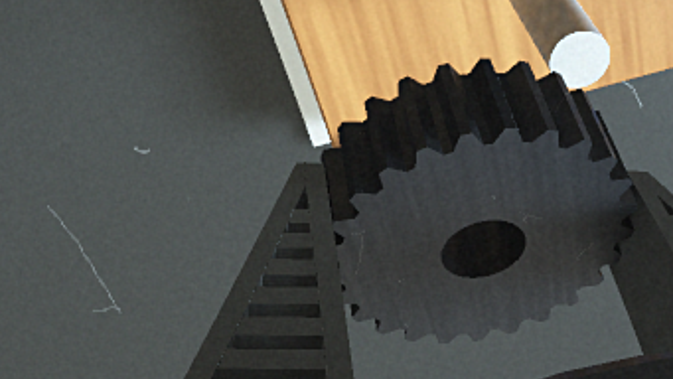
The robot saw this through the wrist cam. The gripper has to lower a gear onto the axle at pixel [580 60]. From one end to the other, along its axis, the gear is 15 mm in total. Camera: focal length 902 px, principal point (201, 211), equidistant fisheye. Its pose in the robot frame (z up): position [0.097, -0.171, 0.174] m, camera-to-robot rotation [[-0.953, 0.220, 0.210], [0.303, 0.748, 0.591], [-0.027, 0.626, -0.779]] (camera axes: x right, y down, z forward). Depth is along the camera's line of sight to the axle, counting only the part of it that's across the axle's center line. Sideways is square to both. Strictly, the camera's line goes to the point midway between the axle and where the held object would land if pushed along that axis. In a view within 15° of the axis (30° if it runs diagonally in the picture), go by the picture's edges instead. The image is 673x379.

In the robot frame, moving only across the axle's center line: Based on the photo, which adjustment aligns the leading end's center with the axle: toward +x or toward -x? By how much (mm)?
29.0 mm -x

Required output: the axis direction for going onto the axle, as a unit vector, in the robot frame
[0.00, 0.00, -1.00]

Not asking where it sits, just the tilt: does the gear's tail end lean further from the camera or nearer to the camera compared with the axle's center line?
further

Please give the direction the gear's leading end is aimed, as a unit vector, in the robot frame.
[-0.01, -0.15, -0.99]

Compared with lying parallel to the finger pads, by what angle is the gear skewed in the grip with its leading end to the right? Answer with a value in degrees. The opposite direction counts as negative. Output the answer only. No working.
-2

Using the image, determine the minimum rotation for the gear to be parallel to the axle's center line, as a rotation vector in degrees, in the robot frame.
[8, -1, 0]
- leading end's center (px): (464, 179)
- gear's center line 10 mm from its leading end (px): (477, 226)
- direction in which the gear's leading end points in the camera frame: [-0.01, -0.73, 0.68]
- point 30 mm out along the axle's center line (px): (636, 152)
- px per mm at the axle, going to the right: 5.2
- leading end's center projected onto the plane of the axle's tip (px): (432, 86)
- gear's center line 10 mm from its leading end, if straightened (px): (477, 219)
